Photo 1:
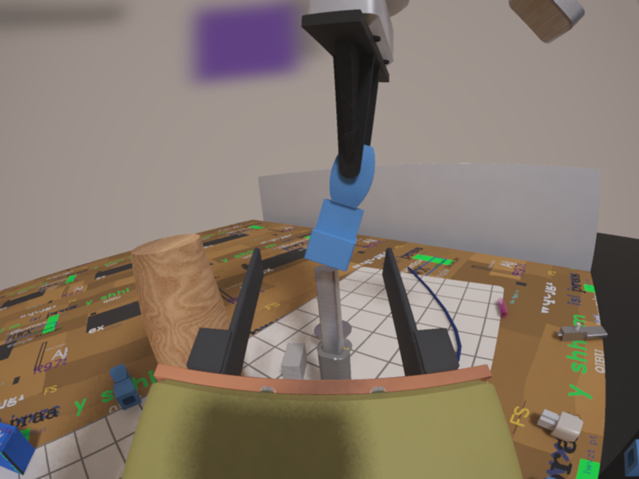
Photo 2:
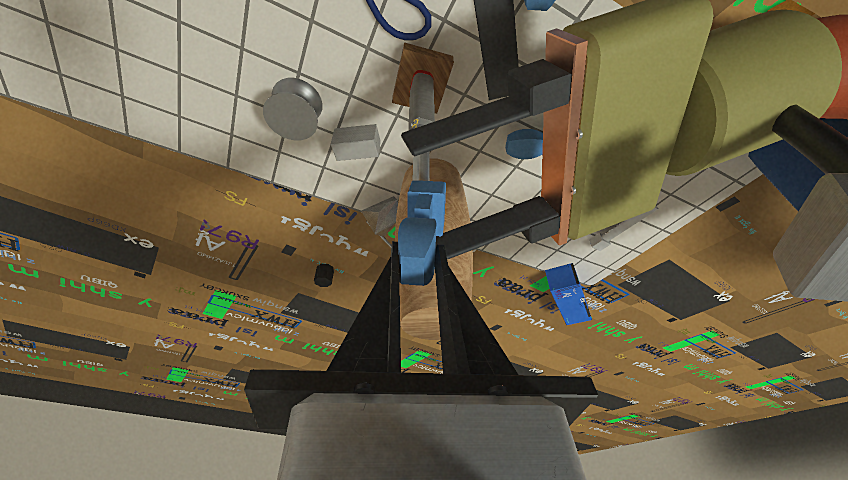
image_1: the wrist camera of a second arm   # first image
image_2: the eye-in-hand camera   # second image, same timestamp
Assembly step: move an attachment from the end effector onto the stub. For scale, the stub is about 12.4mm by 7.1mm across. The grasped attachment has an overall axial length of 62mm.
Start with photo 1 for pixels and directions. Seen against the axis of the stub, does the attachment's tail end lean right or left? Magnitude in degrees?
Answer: Right, 21°
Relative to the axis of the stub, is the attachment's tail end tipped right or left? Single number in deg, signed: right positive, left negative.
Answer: 21
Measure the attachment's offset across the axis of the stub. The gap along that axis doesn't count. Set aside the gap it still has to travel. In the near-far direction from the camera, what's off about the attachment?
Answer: It's too near the camera.
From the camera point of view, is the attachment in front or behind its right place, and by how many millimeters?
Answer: In front, 4.2 mm
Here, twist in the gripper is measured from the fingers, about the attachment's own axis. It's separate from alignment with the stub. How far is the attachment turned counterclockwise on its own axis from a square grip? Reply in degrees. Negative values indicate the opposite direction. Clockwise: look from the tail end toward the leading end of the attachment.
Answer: 7
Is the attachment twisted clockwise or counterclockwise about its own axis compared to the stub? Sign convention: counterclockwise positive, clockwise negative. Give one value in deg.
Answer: 15
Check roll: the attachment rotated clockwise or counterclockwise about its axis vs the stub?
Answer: Counterclockwise
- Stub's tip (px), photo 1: (325, 268)
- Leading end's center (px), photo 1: (327, 261)
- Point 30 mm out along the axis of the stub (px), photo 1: (320, 213)
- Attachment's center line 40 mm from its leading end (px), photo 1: (349, 187)
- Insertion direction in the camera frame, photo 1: [0.09, 0.96, 0.25]
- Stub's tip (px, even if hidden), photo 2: (420, 197)
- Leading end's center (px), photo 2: (428, 201)
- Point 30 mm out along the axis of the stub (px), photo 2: (420, 241)
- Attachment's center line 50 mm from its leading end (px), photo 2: (416, 253)
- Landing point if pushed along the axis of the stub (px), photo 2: (428, 194)
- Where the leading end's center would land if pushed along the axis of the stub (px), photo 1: (328, 270)
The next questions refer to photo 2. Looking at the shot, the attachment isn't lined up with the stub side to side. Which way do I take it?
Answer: Left
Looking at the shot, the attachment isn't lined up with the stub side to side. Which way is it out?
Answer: Right
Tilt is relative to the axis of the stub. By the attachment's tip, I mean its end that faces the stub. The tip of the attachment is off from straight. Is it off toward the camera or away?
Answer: away
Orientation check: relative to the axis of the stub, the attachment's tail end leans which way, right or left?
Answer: Left
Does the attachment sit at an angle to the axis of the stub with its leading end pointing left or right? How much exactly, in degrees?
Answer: Right, 6°
